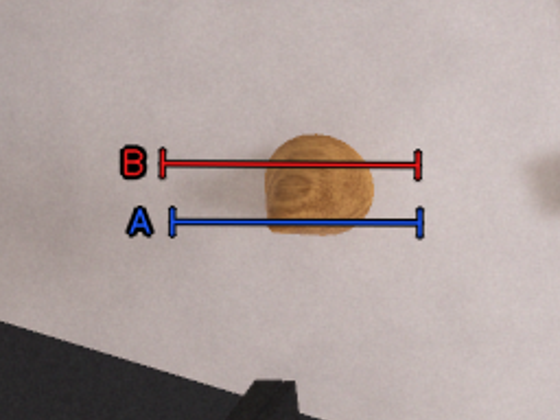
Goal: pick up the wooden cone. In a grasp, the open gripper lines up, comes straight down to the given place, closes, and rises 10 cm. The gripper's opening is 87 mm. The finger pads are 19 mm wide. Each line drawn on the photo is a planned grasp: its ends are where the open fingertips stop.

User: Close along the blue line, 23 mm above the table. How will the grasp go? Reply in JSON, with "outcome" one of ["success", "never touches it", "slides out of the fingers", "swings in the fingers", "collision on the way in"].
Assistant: {"outcome": "success"}
